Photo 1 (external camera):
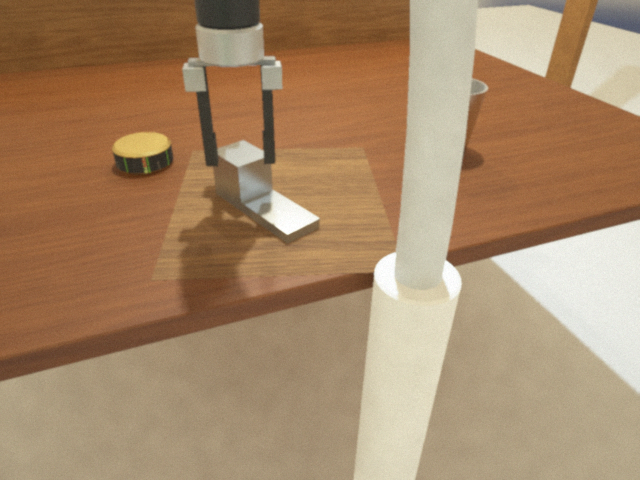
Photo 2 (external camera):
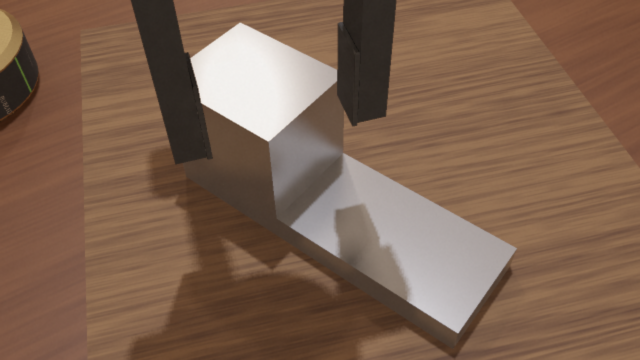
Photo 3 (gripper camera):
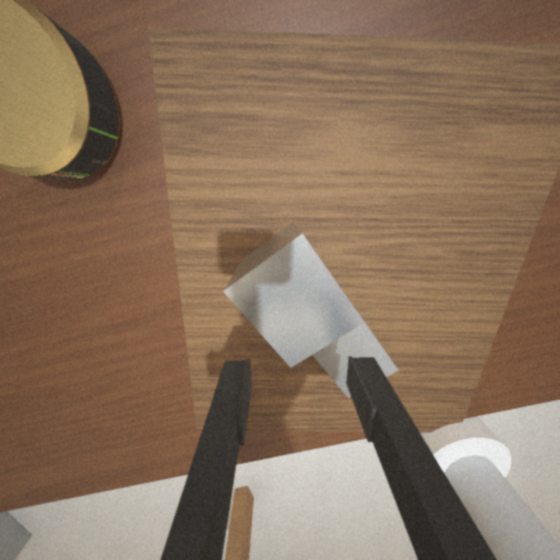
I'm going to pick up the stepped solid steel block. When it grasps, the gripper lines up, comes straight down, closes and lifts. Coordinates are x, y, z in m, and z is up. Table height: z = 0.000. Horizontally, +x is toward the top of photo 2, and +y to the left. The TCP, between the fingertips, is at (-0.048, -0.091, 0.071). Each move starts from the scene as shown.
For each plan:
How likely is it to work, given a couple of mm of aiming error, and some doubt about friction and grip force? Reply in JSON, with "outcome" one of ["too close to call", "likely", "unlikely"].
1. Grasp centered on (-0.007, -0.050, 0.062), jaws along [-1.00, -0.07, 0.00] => {"outcome": "unlikely"}
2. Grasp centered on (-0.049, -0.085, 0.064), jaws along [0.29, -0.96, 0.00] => {"outcome": "unlikely"}
